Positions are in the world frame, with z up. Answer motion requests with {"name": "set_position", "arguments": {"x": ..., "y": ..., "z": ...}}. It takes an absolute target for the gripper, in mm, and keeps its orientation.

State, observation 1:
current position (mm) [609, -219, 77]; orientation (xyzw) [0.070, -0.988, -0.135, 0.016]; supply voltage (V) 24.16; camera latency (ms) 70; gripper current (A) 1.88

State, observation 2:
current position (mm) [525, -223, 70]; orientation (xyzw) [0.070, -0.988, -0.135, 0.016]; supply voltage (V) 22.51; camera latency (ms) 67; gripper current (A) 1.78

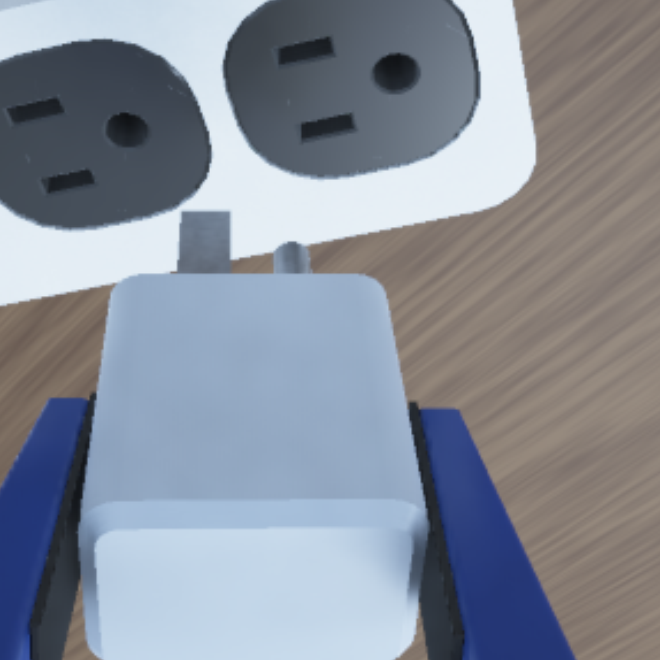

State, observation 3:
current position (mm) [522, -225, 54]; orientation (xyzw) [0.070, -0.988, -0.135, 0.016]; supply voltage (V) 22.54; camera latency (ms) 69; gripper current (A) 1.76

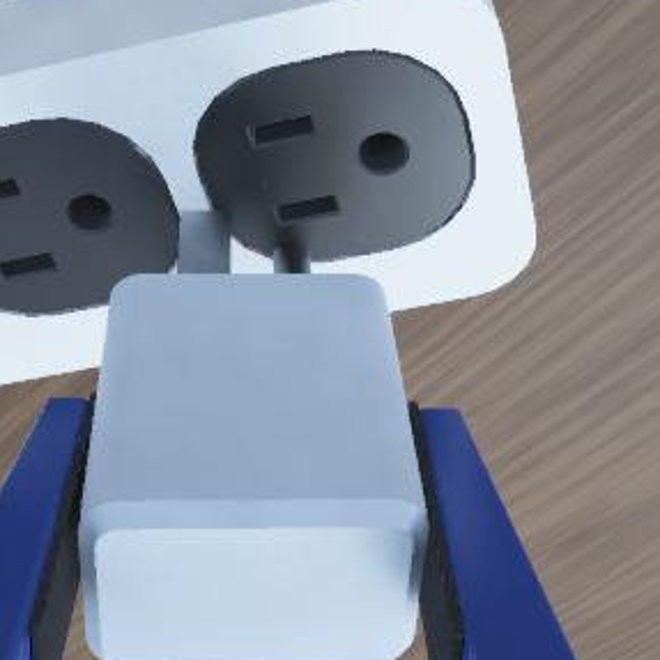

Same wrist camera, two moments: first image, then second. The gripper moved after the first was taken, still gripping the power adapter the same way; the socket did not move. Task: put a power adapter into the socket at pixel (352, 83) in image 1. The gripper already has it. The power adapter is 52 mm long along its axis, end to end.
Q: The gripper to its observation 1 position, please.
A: {"name": "set_position", "arguments": {"x": 609, "y": -219, "z": 77}}
